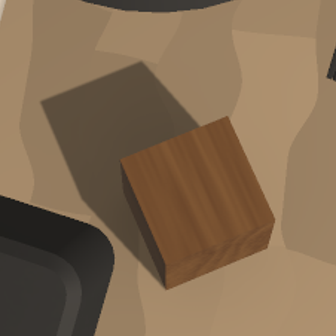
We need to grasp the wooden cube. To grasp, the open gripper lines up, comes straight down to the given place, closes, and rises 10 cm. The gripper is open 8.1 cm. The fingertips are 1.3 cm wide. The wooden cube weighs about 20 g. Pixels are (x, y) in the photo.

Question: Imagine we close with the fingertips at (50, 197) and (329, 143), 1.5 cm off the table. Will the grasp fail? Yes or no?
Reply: No
